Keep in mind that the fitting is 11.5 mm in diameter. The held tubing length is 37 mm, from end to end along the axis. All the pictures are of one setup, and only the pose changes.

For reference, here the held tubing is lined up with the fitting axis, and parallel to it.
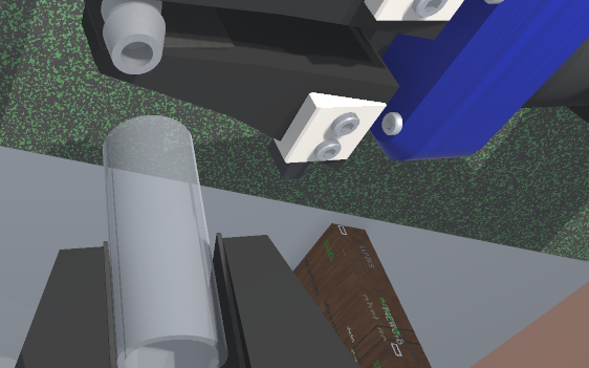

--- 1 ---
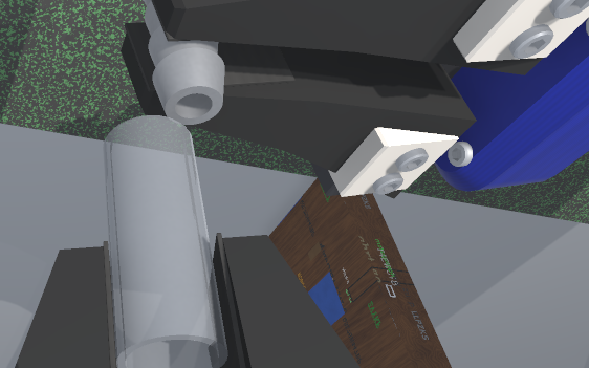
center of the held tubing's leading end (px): (147, 146)

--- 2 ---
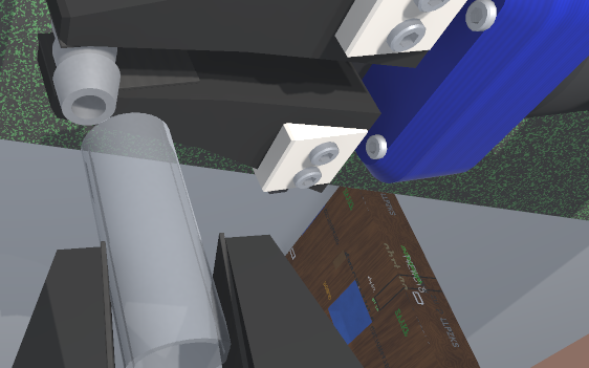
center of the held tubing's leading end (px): (125, 143)

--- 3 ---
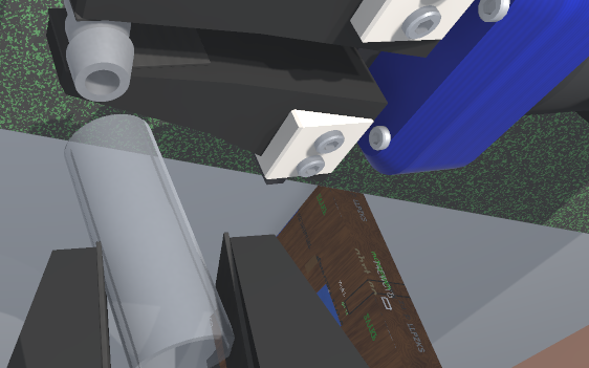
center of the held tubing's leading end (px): (107, 145)

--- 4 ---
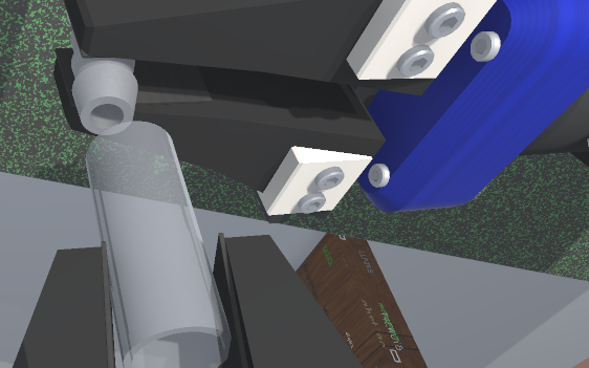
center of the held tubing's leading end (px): (129, 153)

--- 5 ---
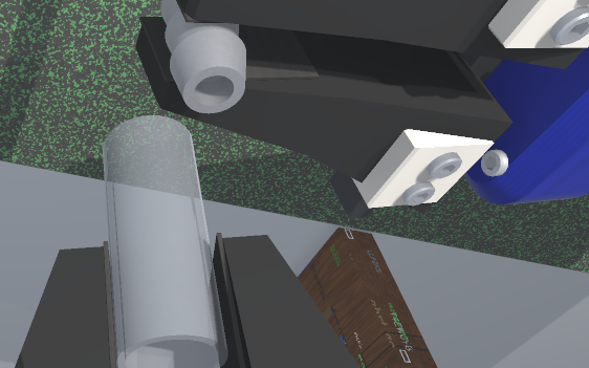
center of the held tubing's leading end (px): (147, 146)

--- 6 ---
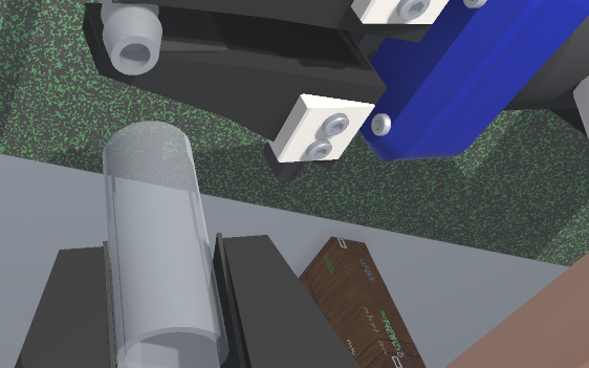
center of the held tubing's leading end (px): (146, 153)

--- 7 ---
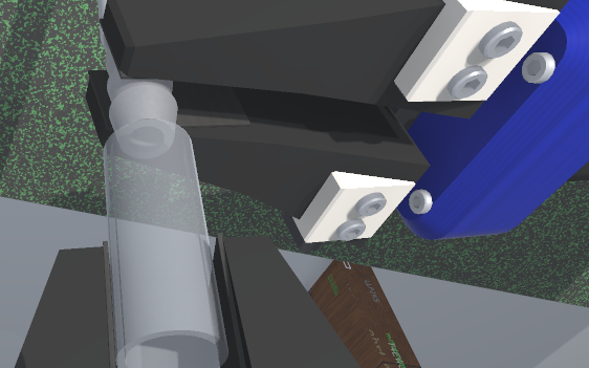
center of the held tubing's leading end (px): (147, 150)
